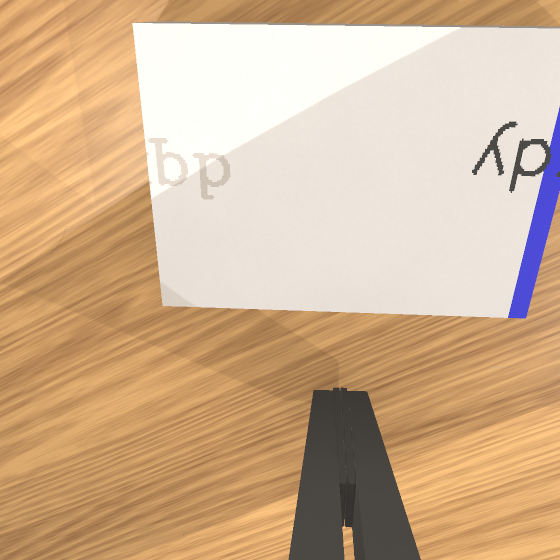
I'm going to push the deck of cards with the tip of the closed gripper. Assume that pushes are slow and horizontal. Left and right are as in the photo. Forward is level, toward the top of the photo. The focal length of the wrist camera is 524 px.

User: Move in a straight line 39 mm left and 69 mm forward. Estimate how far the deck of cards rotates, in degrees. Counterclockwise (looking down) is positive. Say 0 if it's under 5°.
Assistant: -39

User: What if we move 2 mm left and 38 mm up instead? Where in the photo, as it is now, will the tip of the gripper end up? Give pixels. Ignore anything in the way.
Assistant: [339, 526]

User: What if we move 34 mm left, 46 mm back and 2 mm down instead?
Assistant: [224, 509]
